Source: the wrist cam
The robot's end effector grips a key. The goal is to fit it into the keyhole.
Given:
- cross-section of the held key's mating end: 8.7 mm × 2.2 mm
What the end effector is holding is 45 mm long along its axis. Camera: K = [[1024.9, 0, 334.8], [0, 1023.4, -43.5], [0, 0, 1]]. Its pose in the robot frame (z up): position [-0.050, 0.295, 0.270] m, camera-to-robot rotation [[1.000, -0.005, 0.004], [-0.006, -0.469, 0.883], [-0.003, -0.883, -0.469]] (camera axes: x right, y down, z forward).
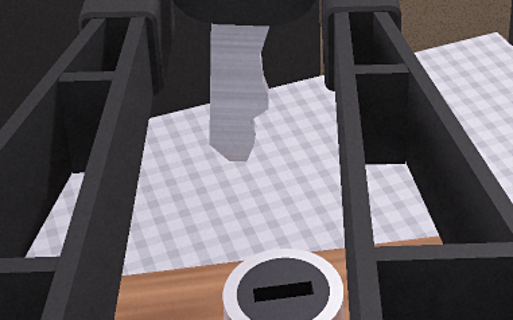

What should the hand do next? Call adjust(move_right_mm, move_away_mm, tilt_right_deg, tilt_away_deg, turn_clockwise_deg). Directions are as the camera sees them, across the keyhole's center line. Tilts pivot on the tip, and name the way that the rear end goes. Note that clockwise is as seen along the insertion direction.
adjust(5.9, -5.9, -4, 0, -7)
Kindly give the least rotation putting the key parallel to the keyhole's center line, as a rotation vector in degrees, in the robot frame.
[1, -4, 0]
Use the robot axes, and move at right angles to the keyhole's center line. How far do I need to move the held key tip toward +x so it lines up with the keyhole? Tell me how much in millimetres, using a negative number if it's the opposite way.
+6.4
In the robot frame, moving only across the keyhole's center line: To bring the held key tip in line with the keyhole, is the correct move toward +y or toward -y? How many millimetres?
5.4 mm -y
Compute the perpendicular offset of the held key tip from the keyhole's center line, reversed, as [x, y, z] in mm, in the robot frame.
[6.4, -5.4, 0.0]
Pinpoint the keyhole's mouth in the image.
(283, 291)
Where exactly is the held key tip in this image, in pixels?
(238, 156)
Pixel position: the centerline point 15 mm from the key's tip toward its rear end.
(241, 74)
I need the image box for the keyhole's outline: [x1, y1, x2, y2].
[252, 281, 314, 302]
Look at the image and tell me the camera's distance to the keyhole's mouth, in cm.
17.0 cm
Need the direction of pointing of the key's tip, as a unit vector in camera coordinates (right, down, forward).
[-0.07, 0.89, 0.46]
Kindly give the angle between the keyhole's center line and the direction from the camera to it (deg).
44
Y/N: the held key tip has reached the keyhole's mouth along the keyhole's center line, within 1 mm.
no
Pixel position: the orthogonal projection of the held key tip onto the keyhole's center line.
(279, 180)
